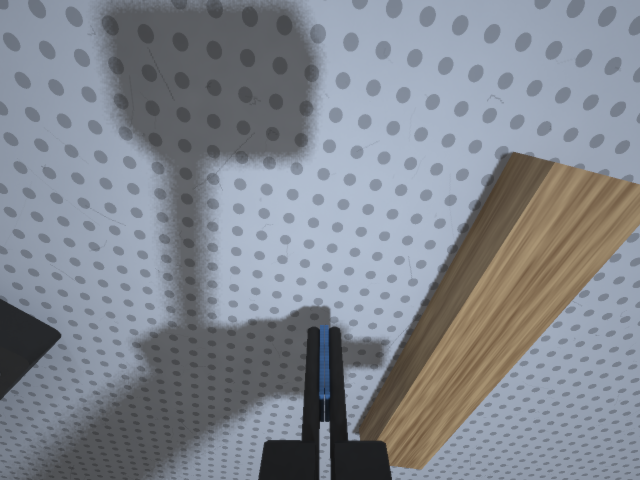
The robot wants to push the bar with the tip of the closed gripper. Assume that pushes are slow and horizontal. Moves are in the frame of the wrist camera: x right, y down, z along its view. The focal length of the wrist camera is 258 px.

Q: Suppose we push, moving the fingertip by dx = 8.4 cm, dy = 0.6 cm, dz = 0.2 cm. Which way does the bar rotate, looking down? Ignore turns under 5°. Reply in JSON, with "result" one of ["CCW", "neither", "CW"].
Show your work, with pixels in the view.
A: The push goes from (324, 338) to (497, 348).
In the view, it goes mostly right.
The center of mass is at (454, 355). Projected to the push's height, it's at (458, 362).
The push's line passes above the center of mass.
Pushing right, above the center of mass, turns it clockwise.
Answer: {"result": "CW"}

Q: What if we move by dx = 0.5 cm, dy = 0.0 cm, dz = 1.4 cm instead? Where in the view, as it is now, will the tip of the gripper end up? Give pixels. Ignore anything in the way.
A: (333, 328)

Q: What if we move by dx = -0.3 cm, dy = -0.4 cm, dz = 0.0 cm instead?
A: (318, 329)

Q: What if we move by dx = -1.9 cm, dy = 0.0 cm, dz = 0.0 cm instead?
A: (284, 338)
